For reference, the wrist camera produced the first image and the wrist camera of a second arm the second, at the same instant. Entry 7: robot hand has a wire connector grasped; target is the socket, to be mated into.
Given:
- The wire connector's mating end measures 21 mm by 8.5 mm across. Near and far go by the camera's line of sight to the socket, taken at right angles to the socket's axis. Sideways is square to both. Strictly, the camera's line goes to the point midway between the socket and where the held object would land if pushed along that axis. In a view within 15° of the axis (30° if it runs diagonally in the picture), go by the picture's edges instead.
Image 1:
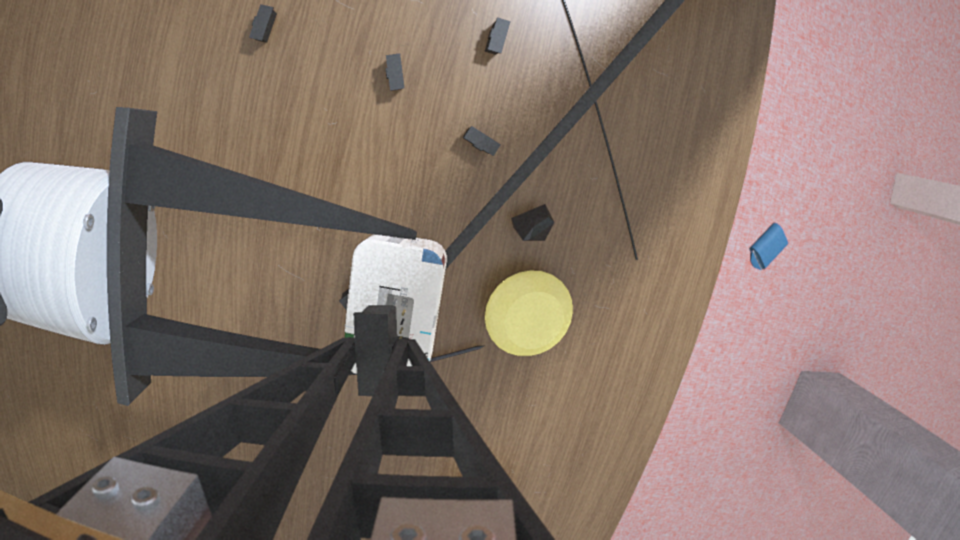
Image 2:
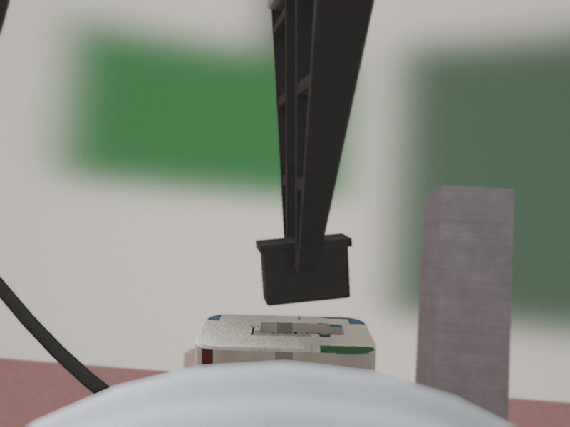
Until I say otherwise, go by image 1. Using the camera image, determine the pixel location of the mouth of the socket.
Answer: (395, 329)
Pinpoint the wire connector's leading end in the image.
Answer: (383, 340)
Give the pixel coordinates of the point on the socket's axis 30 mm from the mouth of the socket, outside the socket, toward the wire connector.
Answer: (375, 369)
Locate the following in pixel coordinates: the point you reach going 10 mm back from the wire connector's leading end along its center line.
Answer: (376, 350)
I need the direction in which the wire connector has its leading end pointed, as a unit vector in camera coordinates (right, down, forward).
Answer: [0.00, -0.12, 0.99]
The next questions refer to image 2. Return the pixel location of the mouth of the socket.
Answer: (301, 328)
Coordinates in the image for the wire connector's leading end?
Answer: (306, 297)
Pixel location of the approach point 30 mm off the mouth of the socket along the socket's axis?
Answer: (305, 213)
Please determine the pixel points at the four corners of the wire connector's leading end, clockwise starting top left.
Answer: (262, 297), (341, 289), (351, 297), (267, 306)
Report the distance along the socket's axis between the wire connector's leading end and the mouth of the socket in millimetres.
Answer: 9 mm
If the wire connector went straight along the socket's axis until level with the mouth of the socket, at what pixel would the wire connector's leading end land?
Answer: (305, 331)
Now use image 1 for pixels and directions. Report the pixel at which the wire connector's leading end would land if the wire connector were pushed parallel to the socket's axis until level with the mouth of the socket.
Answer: (388, 330)
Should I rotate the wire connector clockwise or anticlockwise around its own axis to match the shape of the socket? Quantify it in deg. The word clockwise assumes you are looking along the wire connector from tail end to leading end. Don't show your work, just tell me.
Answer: 10° clockwise
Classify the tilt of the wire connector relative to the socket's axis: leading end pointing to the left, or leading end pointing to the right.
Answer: Right
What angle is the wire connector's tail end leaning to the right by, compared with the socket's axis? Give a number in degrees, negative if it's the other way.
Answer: -2
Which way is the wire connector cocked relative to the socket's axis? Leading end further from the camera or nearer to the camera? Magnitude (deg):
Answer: 4° further
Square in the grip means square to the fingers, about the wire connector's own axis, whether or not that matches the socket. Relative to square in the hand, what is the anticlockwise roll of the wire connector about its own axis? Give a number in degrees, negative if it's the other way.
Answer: 0
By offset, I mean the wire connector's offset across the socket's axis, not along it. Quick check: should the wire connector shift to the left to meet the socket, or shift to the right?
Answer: It should shift to the right.
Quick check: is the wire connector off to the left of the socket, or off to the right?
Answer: It's off to the left.
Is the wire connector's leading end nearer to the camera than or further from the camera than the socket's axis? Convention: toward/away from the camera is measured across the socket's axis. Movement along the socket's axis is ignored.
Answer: Further
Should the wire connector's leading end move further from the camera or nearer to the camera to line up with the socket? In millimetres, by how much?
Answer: 1 mm nearer
